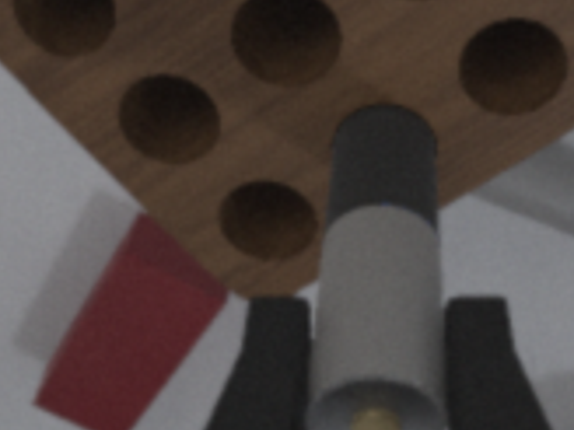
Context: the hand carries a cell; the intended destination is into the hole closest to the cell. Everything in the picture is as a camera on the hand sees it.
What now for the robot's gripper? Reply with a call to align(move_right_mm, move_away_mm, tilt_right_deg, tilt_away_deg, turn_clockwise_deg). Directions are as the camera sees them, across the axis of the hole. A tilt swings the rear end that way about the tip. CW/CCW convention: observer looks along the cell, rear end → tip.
align(0.0, 0.0, 0, 0, 0)
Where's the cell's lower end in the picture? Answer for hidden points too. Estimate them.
[384, 149]
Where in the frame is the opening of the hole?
[384, 149]
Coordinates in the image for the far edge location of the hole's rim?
[383, 192]
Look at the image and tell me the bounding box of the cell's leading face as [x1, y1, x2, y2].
[333, 105, 435, 191]
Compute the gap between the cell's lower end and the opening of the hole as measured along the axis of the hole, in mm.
0.2 mm
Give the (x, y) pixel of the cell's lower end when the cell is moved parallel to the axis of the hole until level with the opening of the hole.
[384, 149]
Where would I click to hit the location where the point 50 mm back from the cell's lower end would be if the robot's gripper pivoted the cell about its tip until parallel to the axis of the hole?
[378, 343]
